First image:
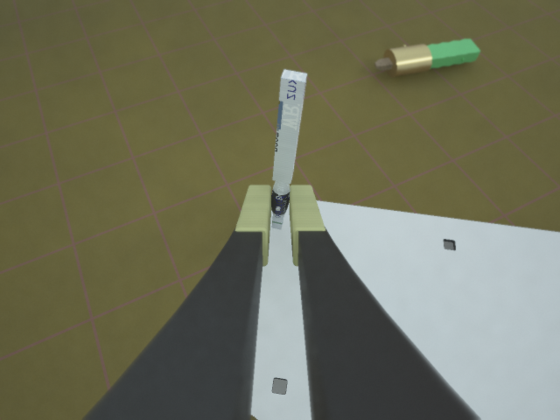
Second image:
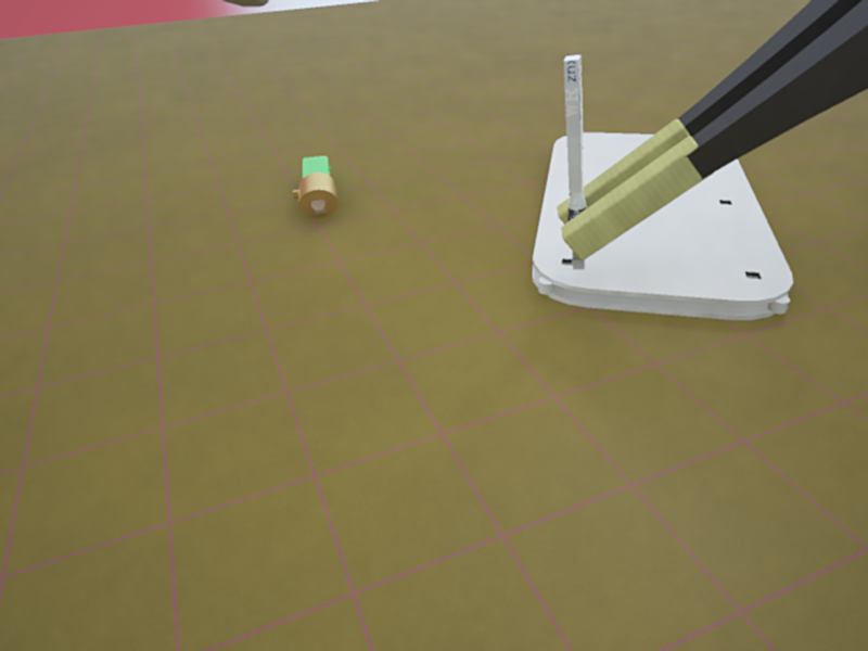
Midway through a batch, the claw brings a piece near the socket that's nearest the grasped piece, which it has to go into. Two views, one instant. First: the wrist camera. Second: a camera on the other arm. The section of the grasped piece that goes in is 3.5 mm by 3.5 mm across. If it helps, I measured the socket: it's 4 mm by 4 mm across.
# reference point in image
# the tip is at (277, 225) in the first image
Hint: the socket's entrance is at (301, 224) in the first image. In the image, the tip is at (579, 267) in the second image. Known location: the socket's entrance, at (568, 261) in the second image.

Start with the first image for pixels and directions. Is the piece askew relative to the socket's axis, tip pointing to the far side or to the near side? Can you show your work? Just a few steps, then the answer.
Tip at (277, 225)
50 mm back along its center line: (290, 112)
If it were straight, that would be at (279, 127)
The difference has a component of 17.0 px to the far side
At about 2.86 px/mm, that's 17.0 / 2.86 = 5.9 mm
Its upper end leans asin(5.9 / 50) = 7° that way, so its tip points to the near side
Final answer: Near side
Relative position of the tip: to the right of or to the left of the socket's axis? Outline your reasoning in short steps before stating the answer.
Tip at (277, 225), socket at (301, 224)
Gap along the axis ≈ 3.2 mm
Pushed straight in, it lands at (277, 229)
Its miss has a component of 23.5 px left
Scale that way ≈ 2.69 px/mm
Offset = 23.5 / 2.69 = 8.7 mm
Final answer: Left
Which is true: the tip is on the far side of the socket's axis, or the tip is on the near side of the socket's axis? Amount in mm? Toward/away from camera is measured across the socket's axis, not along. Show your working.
The first image: tip at (277, 225), socket at (301, 224)
The second image: tip at (579, 267), socket at (568, 261)
Let g be the gap along the axis, d the offset away from the first image's camera, and s the offset to the right in the first image
s ≈ -8.7 mm
In the first image it looks -1.4 mm out along the axis: 0.49 g + 0.87 d + 0.05 s = -1.4
In the second image it looks -1.3 mm out along the axis: 0.87 g - 0.03 d + 0.49 s = -1.3
Solving: g = 3.3 mm, d = -3.0 mm
Final answer: Near side, 3.0 mm
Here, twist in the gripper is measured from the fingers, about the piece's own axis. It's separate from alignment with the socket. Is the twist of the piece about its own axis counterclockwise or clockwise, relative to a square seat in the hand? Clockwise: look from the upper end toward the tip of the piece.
Clockwise
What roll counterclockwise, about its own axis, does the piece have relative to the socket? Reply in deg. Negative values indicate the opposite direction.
-4
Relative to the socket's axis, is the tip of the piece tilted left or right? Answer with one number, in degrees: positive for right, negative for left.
-3
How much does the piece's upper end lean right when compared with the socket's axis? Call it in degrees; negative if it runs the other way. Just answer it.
3
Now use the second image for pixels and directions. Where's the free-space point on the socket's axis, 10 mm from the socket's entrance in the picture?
(571, 234)
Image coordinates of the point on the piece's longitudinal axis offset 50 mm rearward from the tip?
(573, 100)
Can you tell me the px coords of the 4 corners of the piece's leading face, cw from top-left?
(573, 264), (585, 264), (584, 269), (572, 269)
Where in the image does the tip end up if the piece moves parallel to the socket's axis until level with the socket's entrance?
(578, 276)
